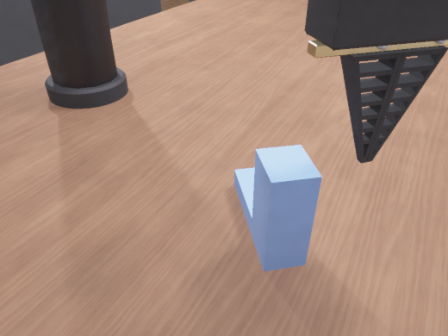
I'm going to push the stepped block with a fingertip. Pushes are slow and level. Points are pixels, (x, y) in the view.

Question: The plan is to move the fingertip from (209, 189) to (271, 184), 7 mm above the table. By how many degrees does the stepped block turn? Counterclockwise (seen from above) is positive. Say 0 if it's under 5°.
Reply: -30
